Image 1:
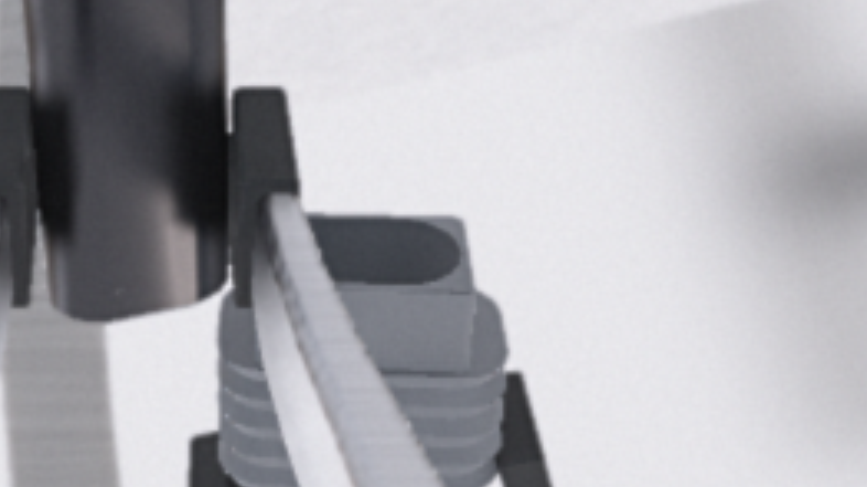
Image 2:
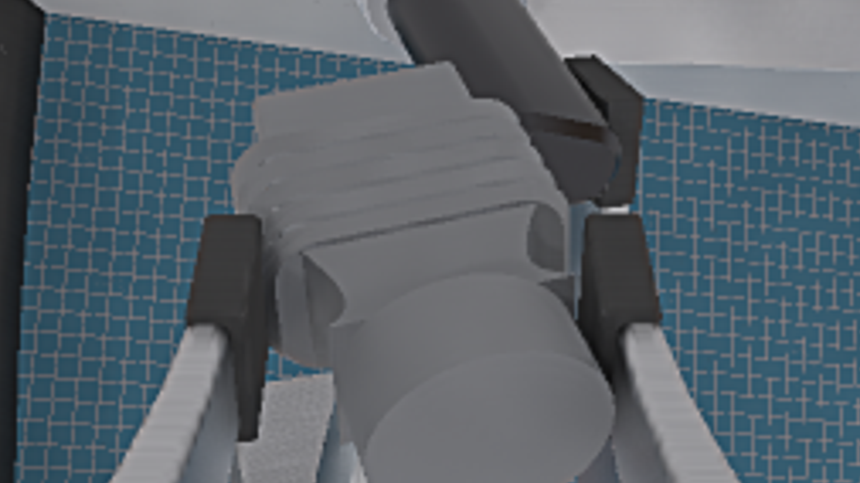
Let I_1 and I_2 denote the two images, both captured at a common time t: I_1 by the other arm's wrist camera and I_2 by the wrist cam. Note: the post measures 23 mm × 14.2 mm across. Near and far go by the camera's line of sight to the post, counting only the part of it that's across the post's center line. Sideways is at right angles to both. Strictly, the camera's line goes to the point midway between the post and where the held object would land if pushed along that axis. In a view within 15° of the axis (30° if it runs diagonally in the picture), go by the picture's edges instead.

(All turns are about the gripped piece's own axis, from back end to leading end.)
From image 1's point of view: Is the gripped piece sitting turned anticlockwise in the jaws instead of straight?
No
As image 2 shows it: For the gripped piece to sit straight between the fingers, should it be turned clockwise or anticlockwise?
Clockwise
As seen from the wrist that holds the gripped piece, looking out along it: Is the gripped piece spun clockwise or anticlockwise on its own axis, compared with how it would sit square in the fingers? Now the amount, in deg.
Anticlockwise, 3°
